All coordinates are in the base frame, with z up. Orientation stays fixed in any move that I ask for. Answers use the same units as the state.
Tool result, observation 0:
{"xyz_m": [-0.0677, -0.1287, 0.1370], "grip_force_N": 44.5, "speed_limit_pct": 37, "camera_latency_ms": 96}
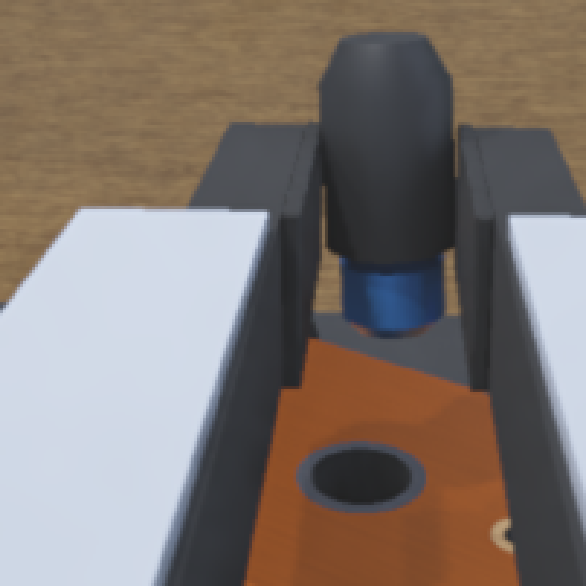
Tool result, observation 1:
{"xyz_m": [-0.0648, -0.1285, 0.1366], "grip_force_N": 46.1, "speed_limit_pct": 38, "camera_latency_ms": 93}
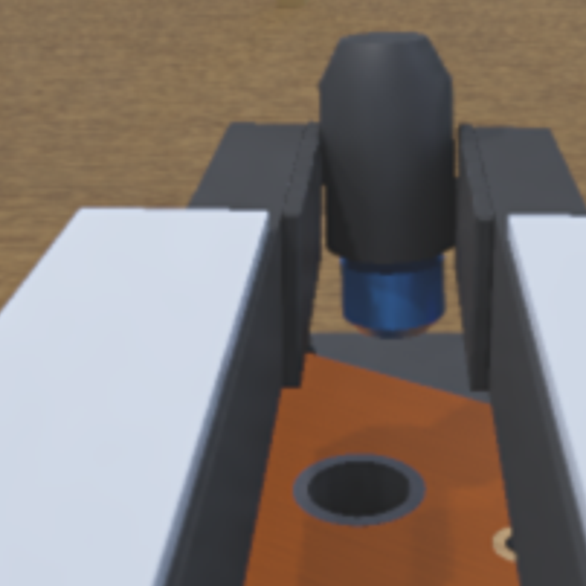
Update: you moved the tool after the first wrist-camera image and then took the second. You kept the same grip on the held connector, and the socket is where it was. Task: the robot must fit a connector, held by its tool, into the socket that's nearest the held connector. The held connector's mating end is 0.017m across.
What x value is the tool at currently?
-0.0648 m

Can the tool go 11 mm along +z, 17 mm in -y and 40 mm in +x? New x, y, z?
[-0.0248, -0.1455, 0.1476]

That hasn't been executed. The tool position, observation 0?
[-0.0677, -0.1287, 0.1370]
